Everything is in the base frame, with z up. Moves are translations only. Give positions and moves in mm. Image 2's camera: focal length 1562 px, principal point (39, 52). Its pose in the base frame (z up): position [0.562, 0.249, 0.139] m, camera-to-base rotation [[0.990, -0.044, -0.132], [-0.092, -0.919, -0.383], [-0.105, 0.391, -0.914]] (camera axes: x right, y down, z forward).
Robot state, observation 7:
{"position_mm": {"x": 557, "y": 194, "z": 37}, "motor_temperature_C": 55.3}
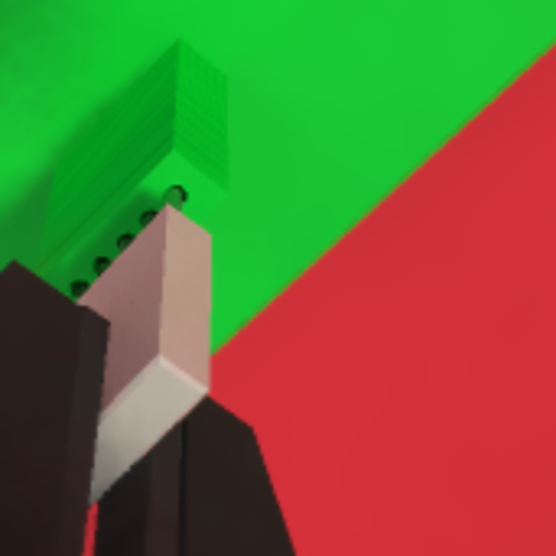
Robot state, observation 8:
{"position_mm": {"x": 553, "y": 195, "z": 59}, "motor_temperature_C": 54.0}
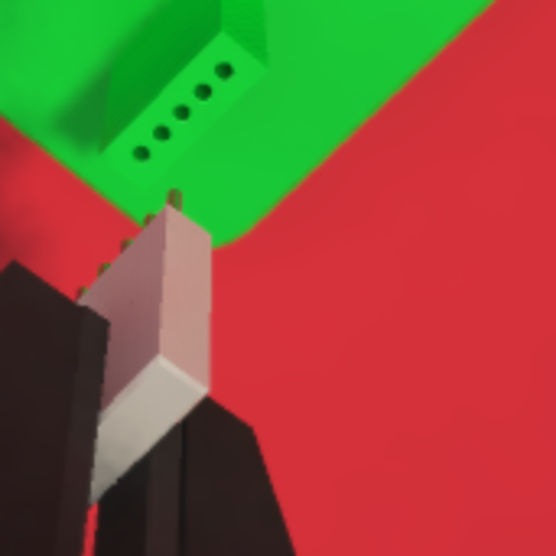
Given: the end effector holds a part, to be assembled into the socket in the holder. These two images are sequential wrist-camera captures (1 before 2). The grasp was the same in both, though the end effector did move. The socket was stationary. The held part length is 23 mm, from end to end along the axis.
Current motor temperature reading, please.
54.0 C

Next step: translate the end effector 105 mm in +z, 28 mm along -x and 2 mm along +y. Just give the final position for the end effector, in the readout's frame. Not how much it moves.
{"x": 525, "y": 197, "z": 164}

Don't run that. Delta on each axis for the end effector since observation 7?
{"x": -4, "y": 1, "z": 22}
